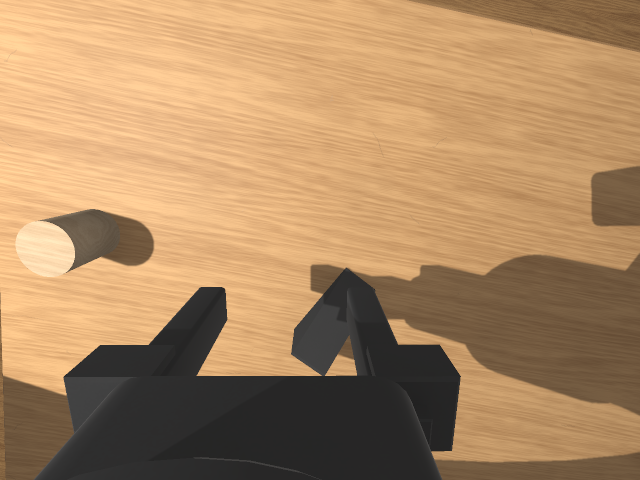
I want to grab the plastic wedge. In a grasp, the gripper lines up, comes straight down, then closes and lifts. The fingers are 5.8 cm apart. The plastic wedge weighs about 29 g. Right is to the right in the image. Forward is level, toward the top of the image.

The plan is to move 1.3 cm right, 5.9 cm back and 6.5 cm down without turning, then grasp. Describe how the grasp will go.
It's held firmly, and lifts cleanly.

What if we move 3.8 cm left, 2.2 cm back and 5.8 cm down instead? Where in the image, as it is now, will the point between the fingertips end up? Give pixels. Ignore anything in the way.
(237, 299)

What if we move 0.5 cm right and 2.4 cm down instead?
(298, 286)
